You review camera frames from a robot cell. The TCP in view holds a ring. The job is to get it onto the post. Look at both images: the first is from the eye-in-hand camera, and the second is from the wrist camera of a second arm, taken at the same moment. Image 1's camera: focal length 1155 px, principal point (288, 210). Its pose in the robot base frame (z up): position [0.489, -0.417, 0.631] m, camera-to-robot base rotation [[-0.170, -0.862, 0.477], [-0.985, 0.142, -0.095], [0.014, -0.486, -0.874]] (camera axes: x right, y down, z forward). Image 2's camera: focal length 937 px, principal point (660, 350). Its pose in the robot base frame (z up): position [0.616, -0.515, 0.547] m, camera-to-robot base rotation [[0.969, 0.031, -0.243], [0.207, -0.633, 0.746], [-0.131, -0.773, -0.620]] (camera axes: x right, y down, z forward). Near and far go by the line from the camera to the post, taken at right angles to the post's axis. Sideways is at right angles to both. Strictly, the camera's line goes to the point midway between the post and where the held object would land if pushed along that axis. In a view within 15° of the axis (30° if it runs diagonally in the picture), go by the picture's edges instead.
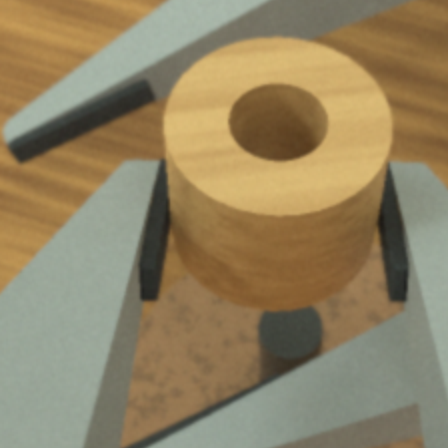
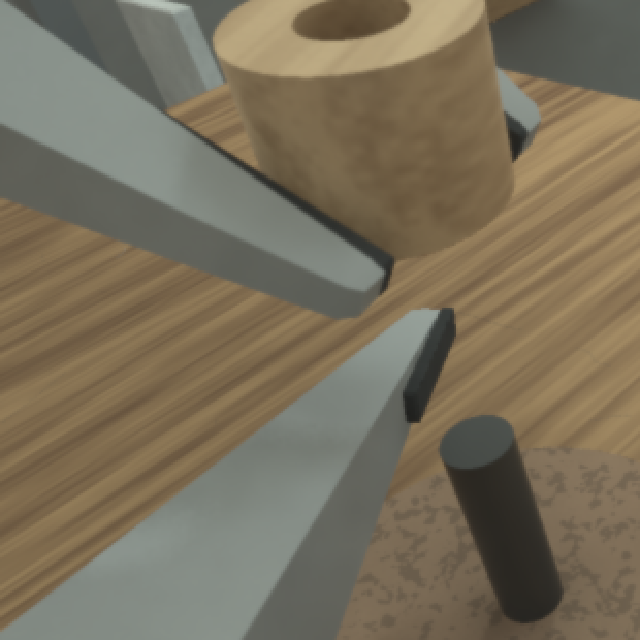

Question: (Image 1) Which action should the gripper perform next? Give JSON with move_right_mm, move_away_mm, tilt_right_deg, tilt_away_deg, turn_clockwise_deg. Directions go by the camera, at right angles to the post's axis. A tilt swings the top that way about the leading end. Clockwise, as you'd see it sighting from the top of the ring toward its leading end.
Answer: {"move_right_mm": 2.8, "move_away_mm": 1.2, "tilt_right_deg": -1, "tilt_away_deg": -6, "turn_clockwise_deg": 0}
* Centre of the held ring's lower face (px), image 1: (273, 224)
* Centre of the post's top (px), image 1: (290, 328)
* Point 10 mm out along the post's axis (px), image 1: (291, 301)
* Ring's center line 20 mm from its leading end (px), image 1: (278, 127)
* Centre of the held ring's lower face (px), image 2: (400, 195)
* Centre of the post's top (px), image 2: (476, 440)
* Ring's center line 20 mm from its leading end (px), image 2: (354, 26)
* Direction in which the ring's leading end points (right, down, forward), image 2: [0.04, 0.74, 0.67]
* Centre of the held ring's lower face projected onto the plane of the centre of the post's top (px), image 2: (479, 425)
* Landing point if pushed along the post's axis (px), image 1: (272, 334)
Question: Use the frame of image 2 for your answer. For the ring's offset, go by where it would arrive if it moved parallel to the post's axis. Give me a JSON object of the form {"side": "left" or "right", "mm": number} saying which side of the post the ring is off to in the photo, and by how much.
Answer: {"side": "right", "mm": 1.1}
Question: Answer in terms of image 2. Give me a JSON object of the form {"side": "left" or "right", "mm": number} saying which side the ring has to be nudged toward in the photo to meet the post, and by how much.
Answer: {"side": "left", "mm": 1.1}
